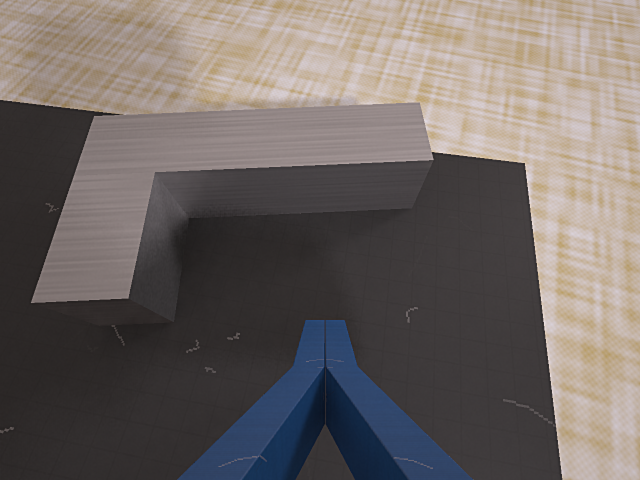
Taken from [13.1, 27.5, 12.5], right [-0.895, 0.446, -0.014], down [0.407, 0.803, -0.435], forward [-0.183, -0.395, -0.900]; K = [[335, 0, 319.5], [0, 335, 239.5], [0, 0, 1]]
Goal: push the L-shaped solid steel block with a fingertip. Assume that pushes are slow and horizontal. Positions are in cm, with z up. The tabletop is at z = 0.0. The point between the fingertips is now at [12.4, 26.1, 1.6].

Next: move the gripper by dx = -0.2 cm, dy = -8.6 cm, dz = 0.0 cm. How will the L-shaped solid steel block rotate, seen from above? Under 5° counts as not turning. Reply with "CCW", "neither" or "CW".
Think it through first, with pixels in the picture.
The push goes from [325, 345] to [236, 152].
In the picture, it goes mostly up.
The center of mass is at [230, 186].
The push's line passes right of the center of mass.
Pushing up, right of the center of mass, turns it counterclockwise.
Answer: CCW
